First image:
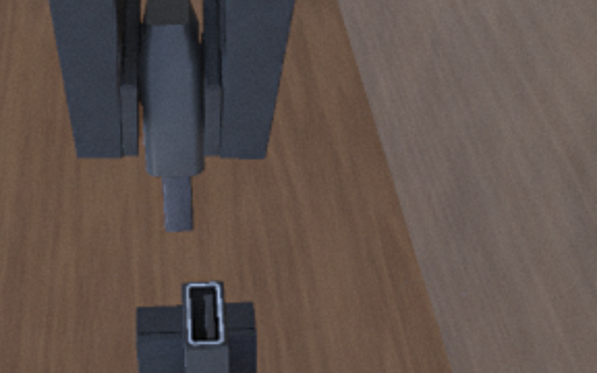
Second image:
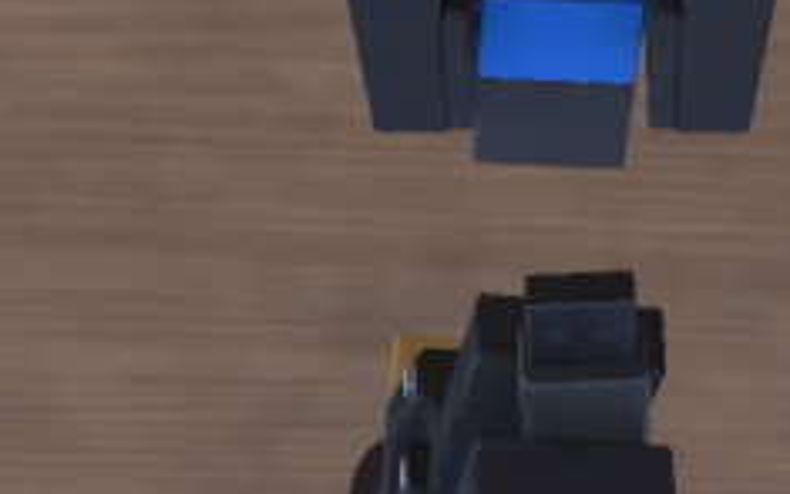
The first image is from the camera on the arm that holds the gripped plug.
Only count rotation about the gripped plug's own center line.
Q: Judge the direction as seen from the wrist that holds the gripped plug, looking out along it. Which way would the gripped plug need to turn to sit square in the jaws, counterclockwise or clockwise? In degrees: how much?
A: 0°
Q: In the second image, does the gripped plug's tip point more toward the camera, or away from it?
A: Toward
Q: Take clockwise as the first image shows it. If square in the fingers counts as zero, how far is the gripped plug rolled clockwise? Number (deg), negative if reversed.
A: 0
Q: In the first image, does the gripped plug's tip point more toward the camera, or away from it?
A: Away
